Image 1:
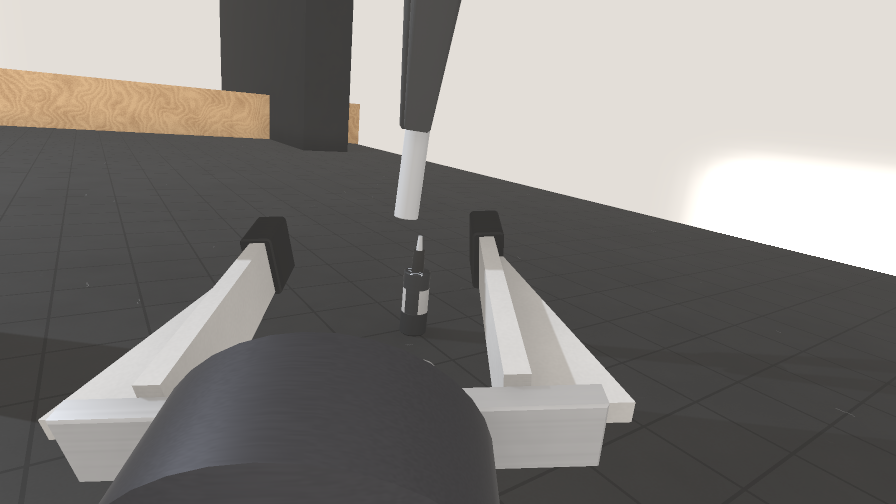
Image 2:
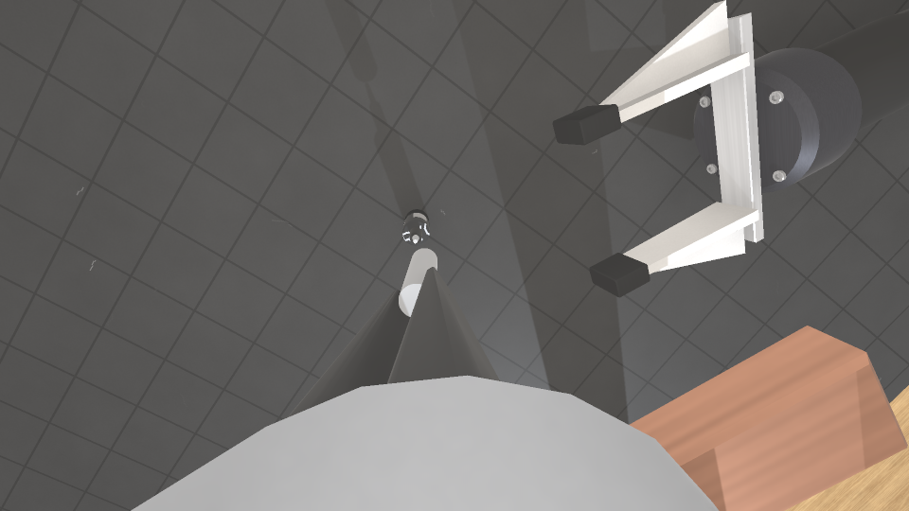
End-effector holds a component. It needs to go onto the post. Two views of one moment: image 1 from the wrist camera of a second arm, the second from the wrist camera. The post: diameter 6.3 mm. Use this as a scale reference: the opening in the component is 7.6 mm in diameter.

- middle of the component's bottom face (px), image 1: [405, 217]
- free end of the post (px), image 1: [420, 236]
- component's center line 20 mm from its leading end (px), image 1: [411, 175]
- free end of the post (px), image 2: [415, 241]
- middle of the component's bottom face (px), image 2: [424, 260]
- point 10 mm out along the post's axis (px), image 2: [414, 246]
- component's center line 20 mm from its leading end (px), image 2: [422, 272]
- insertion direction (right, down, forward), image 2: [-0.07, -0.26, 0.96]
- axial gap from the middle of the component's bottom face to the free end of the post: 9 mm
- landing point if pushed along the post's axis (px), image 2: [424, 255]
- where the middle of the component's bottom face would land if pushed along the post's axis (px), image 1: [404, 235]
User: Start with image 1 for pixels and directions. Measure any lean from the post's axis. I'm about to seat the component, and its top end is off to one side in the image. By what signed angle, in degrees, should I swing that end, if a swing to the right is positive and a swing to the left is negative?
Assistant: -3°
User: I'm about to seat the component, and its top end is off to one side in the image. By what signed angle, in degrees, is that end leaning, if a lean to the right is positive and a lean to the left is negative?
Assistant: 3°
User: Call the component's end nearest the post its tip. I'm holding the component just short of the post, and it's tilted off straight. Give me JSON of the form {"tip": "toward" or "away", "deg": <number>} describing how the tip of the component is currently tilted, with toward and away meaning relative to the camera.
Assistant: {"tip": "toward", "deg": 2}
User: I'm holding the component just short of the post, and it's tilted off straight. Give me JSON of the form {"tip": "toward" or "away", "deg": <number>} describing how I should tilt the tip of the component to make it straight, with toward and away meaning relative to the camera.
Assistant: {"tip": "away", "deg": 2}
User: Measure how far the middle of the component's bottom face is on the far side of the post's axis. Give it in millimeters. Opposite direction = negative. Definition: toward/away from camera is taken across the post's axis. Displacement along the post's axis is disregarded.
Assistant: -1
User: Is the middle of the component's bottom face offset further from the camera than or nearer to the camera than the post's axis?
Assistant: nearer
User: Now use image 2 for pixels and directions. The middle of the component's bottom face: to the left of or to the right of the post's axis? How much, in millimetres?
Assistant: 4 mm right
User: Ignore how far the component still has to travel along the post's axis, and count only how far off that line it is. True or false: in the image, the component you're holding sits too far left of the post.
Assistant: False
